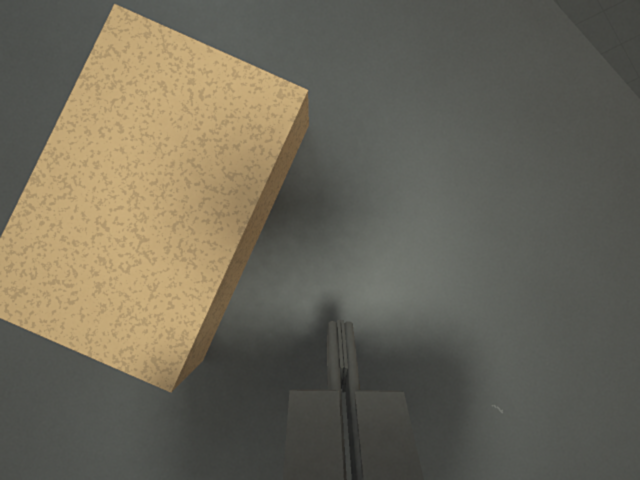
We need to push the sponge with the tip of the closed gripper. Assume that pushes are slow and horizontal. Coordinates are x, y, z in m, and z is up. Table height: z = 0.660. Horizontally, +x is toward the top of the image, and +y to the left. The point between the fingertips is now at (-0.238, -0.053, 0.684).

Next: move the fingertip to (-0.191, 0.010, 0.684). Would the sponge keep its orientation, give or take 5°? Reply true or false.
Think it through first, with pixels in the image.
The push goes from (339, 332) to (157, 198).
In the image, it goes mostly left.
The center of mass is at (163, 201). Projected to the push's height, it's at (152, 197).
The push's line passes through the center of mass.
Pushing left, through the center of mass, slides it with almost no turn.
Answer: true

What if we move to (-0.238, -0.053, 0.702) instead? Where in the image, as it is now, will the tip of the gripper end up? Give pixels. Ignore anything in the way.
(344, 347)

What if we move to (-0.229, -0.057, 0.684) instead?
(350, 307)
